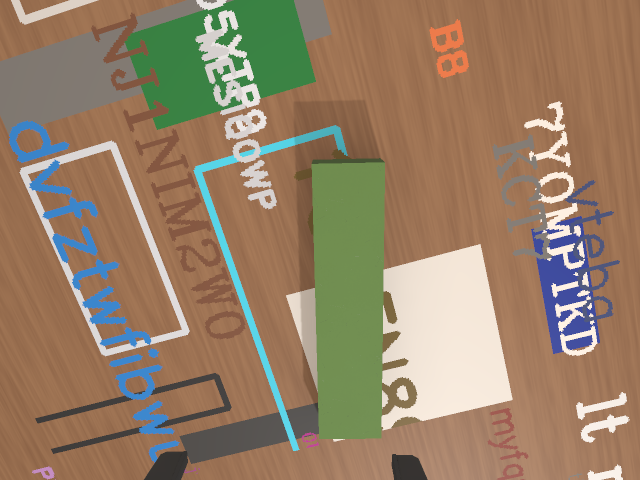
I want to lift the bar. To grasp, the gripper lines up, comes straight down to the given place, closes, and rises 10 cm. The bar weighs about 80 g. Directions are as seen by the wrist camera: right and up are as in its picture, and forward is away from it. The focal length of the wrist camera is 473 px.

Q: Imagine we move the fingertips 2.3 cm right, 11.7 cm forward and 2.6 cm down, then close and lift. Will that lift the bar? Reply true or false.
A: true

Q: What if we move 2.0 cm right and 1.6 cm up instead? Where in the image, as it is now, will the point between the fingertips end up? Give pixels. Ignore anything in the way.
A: [357, 400]

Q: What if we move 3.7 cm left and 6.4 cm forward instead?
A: [210, 388]

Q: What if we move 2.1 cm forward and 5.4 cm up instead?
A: [293, 266]
